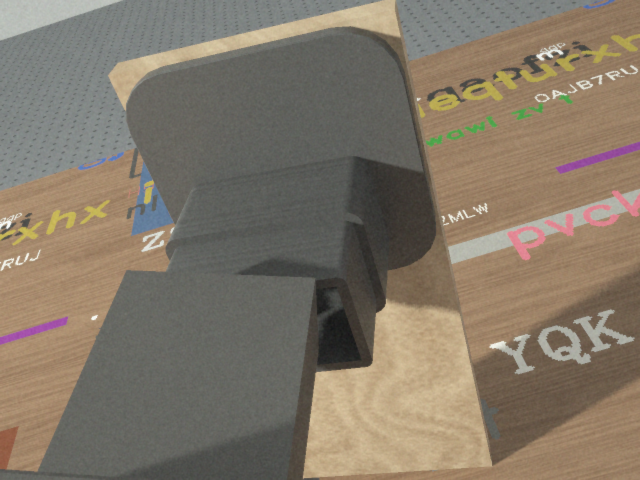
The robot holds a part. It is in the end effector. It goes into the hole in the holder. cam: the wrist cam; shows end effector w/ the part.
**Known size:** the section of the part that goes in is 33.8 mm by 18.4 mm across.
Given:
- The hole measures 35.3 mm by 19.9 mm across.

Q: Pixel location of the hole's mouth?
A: x=262, y=335

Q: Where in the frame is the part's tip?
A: x=227, y=305

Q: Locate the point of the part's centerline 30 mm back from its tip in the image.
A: x=189, y=446

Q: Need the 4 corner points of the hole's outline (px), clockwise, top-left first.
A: x=161, y=309, x=336, y=286, x=361, y=360, x=198, y=377

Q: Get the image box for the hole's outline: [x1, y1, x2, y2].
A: [161, 286, 361, 377]

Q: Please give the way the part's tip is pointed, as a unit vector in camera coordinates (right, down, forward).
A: [0.09, -0.65, 0.76]

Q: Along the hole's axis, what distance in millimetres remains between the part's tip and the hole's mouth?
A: 2.5 mm

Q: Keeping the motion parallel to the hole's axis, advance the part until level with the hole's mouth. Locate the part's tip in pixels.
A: x=230, y=296

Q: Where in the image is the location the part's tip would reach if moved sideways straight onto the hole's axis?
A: x=260, y=344

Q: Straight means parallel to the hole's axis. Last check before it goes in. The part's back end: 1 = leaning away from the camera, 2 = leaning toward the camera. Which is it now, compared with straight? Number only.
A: 1

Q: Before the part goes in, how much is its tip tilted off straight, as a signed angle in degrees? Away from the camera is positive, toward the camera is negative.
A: -1.9°

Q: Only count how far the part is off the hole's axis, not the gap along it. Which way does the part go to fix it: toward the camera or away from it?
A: Away from the camera, 8.1 mm.

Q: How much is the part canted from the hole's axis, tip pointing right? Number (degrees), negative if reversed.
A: -1.5

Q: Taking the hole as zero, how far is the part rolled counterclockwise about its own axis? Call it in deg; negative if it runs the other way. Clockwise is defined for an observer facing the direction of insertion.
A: -14.0

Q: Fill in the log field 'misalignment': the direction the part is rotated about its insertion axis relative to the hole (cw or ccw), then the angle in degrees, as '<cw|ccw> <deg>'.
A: cw 14.0

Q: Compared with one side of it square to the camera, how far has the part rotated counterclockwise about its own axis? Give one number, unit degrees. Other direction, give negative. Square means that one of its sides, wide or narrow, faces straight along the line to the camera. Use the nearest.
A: 17.0

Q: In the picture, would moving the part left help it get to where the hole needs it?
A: No

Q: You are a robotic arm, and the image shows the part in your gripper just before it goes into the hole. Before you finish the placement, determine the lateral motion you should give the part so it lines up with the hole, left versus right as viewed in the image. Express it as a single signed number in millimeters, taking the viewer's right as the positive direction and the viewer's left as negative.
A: +8.0 mm

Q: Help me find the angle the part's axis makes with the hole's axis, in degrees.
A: 2.5 degrees
